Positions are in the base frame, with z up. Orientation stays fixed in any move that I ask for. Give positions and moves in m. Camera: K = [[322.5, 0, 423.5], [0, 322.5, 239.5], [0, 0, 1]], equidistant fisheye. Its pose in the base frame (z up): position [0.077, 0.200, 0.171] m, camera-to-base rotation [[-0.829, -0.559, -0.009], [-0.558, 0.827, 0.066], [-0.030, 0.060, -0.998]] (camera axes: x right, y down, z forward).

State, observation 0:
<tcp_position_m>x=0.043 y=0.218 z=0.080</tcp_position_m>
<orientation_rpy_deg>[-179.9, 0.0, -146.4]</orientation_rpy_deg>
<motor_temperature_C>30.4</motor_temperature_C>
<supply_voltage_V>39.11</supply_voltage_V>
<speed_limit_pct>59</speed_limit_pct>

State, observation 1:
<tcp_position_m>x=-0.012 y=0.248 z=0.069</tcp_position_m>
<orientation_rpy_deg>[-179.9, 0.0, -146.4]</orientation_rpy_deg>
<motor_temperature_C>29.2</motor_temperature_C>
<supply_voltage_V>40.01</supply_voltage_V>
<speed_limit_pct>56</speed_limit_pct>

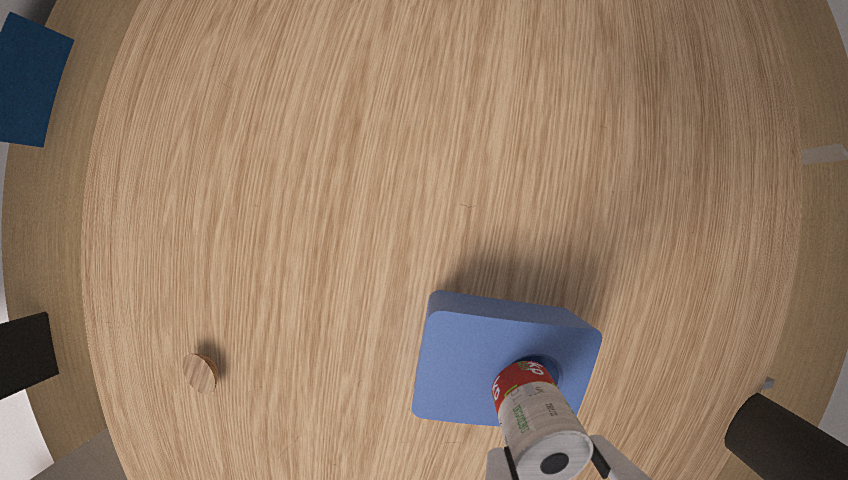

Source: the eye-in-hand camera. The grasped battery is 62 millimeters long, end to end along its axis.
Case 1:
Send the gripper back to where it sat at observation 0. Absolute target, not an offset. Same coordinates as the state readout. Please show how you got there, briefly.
Now at x=-0.012 y=0.248 z=0.069
Move by x=0.055 y=-0.030 z=0.011
x: -0.012 + 0.055 = 0.043
y: 0.248 - 0.030 = 0.218
z: 0.069 + 0.011 = 0.080
Answer: x=0.043 y=0.218 z=0.080
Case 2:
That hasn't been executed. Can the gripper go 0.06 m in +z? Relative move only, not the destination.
x=0.000 y=0.000 z=0.060
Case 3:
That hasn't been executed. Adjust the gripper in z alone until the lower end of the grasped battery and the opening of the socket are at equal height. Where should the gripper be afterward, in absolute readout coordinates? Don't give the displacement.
x=-0.012 y=0.248 z=0.067
